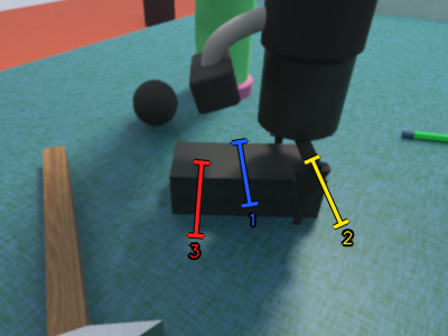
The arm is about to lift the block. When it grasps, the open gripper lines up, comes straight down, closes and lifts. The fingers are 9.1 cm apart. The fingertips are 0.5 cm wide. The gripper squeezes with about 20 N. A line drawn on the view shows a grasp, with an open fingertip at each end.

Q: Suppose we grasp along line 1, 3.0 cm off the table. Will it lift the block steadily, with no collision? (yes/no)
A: yes
